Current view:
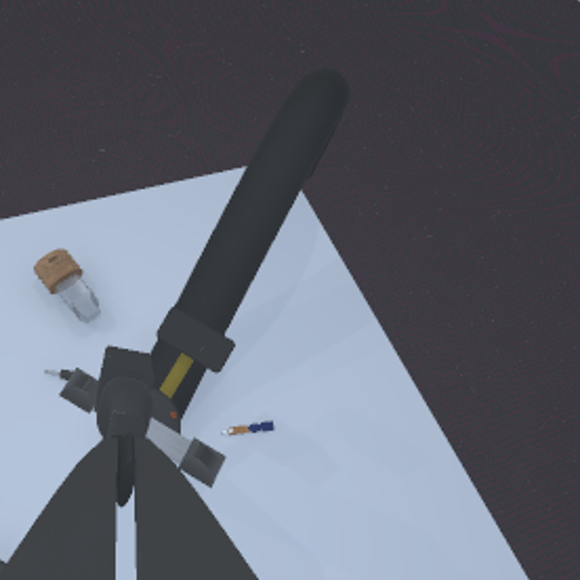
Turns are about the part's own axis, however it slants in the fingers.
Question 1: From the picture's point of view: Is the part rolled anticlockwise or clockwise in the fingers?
Clockwise

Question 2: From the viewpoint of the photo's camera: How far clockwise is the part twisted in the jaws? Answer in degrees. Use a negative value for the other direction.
11

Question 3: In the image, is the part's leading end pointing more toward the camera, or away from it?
Away

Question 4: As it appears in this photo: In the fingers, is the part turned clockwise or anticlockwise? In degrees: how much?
Clockwise, 11°

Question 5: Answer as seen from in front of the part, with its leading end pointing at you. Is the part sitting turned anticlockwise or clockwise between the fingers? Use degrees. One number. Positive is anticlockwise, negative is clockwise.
11
